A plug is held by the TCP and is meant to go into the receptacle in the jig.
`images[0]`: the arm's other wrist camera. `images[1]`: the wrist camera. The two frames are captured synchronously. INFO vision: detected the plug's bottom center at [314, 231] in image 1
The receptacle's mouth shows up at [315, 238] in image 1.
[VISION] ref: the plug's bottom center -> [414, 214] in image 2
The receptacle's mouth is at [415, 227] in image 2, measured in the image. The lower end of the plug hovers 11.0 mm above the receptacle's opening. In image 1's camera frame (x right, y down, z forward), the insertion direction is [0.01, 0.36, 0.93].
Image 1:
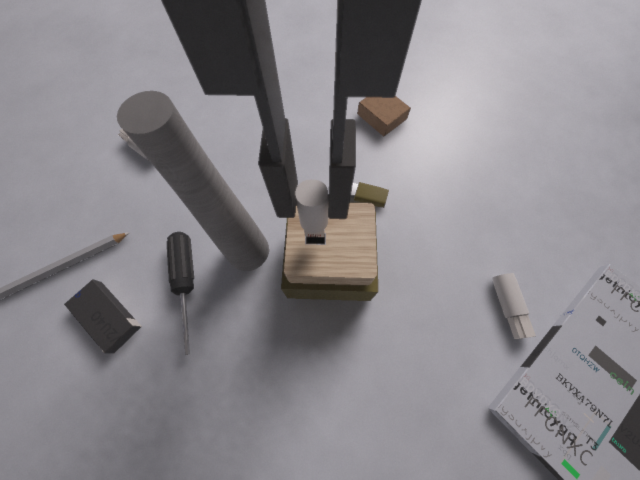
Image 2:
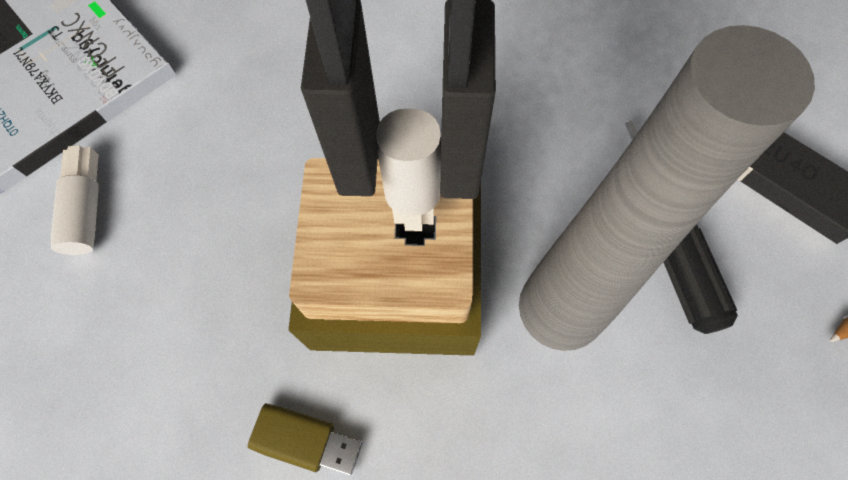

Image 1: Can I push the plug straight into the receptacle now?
Yes. It's lined up and straight, so slide it straight in.

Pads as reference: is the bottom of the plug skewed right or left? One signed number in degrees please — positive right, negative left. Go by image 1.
0.0

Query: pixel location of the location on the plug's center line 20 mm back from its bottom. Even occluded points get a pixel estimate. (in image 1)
[313, 217]

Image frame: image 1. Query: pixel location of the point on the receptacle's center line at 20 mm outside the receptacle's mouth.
[314, 225]

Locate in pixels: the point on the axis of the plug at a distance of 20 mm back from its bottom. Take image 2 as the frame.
[412, 184]

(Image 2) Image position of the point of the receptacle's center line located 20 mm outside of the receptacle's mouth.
[413, 201]

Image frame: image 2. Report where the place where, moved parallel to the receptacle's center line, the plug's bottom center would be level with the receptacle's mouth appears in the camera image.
[415, 227]

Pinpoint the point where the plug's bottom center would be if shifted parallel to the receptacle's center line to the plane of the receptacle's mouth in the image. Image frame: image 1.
[315, 238]
